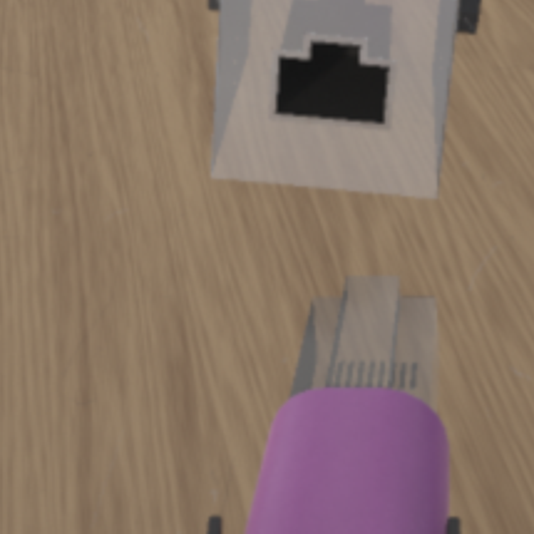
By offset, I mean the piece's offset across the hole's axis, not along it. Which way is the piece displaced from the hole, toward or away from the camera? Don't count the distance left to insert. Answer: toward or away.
away

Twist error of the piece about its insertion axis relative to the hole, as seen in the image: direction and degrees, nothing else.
counterclockwise 8°

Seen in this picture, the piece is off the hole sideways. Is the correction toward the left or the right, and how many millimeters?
Toward the left, 6.5 mm

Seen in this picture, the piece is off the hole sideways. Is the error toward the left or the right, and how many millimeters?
Toward the right, 6.5 mm

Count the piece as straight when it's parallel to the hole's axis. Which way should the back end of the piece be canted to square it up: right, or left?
It should be canted right.

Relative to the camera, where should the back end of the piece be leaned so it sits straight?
Away from the camera

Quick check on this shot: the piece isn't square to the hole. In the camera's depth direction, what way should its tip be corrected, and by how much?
Toward the camera, 5°
